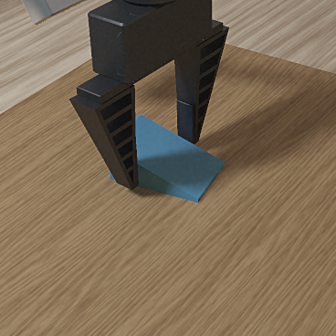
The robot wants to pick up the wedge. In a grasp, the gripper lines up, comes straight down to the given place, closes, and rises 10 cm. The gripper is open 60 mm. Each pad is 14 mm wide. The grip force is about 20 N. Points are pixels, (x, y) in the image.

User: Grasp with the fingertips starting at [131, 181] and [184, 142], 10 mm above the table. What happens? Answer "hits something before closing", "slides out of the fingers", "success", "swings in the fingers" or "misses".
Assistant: success
